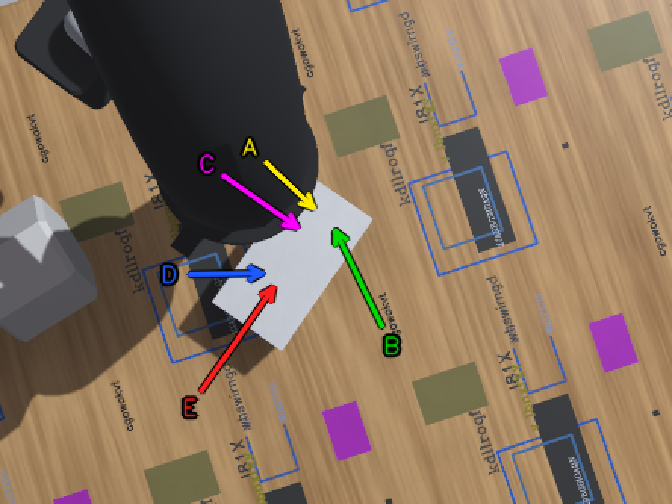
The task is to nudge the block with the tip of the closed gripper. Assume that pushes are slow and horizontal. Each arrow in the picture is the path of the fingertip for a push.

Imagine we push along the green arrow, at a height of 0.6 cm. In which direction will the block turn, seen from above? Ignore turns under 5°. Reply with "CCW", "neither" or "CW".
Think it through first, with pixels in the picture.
The push goes from [382, 326] to [335, 230].
In the picture, it goes mostly up.
The center of mass is at [291, 259].
The push's line passes right of the center of mass.
Pushing up, right of the center of mass, turns it counterclockwise.
Answer: CCW
